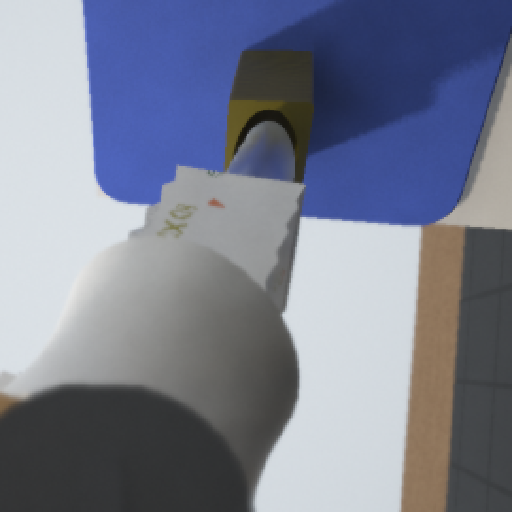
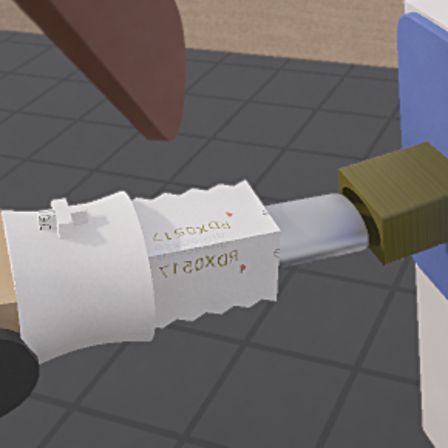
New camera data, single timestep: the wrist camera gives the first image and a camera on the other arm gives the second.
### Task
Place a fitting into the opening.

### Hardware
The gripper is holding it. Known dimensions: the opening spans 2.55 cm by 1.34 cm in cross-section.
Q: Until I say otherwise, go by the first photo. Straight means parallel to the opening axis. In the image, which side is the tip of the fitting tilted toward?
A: Right
